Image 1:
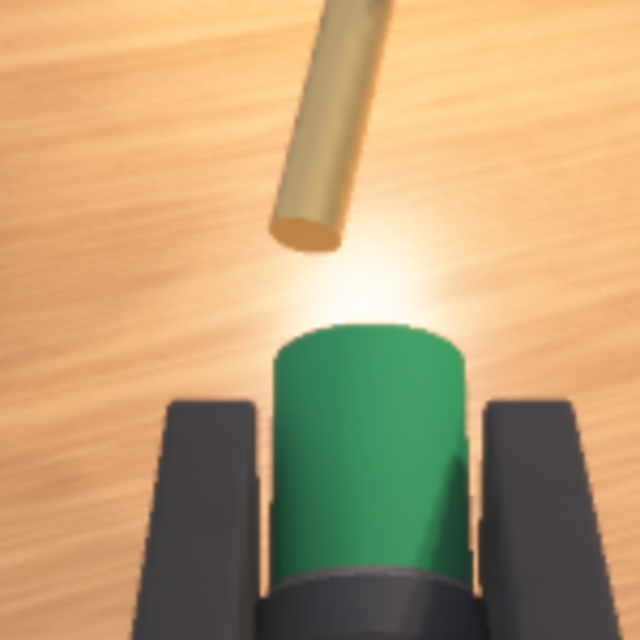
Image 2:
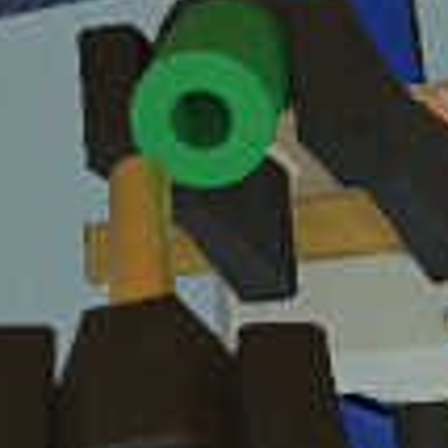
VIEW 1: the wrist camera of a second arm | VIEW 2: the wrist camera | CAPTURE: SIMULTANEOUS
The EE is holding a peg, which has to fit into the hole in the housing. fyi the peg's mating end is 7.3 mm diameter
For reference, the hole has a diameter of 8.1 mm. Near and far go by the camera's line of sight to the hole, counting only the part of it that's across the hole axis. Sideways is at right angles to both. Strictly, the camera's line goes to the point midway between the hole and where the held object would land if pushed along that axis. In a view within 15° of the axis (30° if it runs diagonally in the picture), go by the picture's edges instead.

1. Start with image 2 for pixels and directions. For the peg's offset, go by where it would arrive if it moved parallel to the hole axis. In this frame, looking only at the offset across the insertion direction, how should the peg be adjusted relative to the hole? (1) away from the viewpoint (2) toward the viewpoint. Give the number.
2
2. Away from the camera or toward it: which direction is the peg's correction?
Toward the camera.
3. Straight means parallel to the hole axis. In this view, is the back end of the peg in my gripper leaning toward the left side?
No
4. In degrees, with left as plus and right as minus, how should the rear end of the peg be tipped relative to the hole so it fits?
+11°
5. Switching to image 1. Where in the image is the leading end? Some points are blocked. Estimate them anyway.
(304, 236)
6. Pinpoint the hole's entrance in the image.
(369, 366)
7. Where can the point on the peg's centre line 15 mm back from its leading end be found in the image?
(335, 107)
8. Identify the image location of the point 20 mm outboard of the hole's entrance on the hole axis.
(368, 186)
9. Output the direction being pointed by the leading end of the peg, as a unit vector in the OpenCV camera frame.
[-0.20, 0.84, -0.50]
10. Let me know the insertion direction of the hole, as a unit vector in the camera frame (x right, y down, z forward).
[0.00, 0.83, -0.55]
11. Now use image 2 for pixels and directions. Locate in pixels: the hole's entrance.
(201, 120)
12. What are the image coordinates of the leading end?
(139, 183)
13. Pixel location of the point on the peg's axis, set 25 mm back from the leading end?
(141, 273)
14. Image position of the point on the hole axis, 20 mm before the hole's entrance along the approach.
(174, 179)
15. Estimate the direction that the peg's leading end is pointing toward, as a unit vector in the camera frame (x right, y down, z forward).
[0.00, -0.35, 0.94]
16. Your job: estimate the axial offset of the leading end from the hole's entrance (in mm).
12.6
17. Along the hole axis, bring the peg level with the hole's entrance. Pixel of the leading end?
(157, 146)
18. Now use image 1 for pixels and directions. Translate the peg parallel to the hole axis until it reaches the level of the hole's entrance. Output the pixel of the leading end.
(302, 352)
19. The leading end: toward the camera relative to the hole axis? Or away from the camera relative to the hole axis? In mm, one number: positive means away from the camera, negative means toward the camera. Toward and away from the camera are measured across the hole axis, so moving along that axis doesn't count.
-2.7
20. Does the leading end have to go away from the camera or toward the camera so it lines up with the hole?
Away
